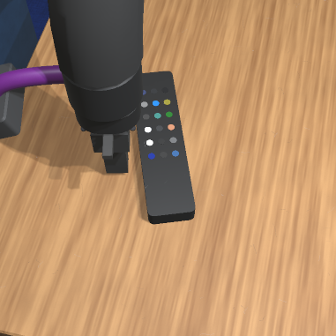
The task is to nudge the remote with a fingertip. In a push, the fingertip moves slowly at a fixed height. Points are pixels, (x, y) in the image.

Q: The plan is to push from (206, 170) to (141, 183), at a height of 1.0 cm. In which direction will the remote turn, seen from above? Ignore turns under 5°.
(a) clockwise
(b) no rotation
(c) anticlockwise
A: a

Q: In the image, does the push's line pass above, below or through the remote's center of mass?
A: Below it

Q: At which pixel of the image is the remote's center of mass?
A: (161, 143)
